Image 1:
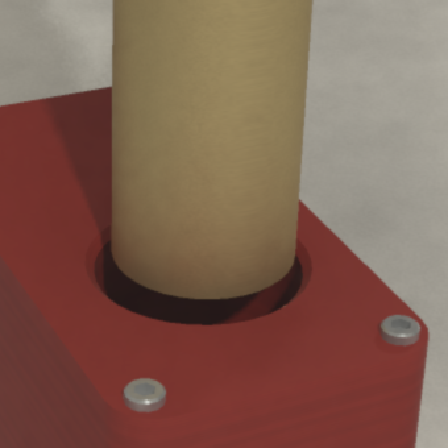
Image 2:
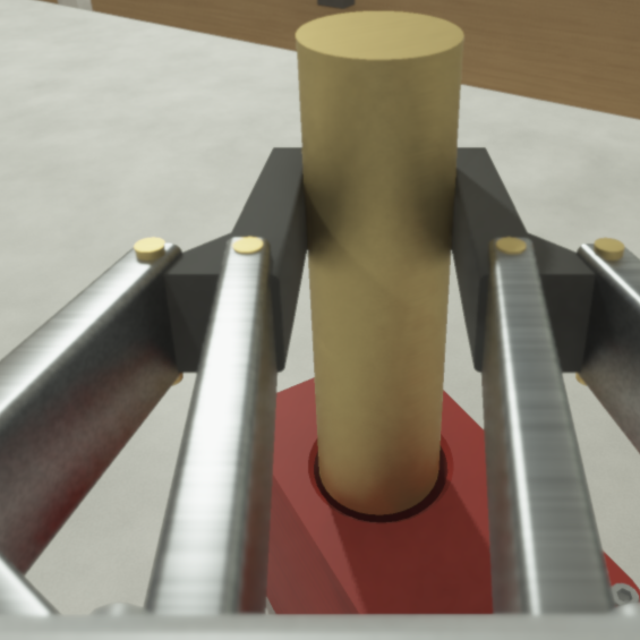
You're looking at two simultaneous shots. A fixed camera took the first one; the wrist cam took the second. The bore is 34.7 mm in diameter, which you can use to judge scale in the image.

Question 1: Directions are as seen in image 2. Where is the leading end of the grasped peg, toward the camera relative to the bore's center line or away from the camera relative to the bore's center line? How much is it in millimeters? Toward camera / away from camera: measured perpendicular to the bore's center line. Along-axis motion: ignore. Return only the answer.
toward, 2.0 mm
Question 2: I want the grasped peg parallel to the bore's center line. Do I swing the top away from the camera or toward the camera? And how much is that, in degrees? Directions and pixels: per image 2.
0°
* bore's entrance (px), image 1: (199, 261)
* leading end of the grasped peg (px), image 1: (203, 249)
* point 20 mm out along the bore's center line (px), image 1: (202, 155)
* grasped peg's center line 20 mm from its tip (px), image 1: (207, 142)
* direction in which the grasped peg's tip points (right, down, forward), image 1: [-0.05, 0.83, 0.55]
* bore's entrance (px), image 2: (380, 461)
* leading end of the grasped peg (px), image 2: (378, 463)
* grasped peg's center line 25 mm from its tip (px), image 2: (379, 390)
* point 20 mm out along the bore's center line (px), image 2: (380, 403)
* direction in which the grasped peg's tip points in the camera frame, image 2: [0.00, 0.87, 0.49]
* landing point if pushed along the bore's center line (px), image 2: (378, 467)
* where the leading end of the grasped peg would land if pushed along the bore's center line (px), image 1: (203, 255)
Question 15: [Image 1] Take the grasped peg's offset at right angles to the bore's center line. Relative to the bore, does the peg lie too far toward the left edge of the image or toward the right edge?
It lies too far toward the right edge.
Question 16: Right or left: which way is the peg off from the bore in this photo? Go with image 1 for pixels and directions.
It's off to the right.
